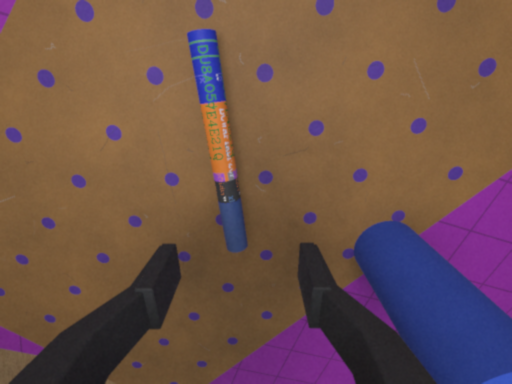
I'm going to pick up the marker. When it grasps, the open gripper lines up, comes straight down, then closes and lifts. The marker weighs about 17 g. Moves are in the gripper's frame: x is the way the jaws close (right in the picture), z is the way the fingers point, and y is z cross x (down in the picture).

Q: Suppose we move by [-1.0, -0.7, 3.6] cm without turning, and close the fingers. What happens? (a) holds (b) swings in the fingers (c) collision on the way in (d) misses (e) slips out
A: d
